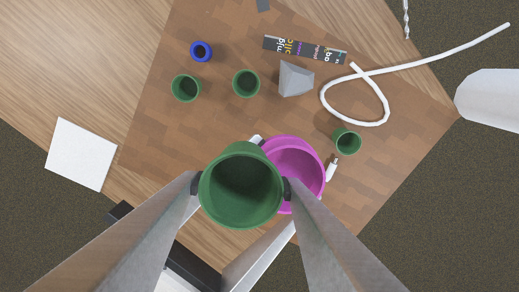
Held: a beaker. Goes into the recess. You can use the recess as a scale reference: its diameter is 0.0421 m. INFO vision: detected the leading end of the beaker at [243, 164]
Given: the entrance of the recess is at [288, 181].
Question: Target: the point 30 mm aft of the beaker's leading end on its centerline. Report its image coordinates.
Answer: [241, 186]

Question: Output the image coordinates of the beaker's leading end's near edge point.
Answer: [238, 141]

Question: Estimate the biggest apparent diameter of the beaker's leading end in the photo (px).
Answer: 49 px

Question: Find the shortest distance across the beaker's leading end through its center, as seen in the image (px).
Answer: 46 px

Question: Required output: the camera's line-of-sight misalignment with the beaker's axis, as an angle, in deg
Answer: 19°

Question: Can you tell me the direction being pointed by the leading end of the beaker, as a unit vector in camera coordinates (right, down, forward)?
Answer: [-0.04, -0.26, 0.97]

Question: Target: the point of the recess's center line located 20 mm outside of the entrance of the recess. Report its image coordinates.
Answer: [295, 196]

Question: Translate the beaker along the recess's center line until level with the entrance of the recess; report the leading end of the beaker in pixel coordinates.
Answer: [243, 162]

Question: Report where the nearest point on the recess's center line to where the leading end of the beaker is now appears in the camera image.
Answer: [290, 183]

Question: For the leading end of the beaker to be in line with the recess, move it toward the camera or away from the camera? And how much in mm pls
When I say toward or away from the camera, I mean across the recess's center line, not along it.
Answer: Away, 18 mm
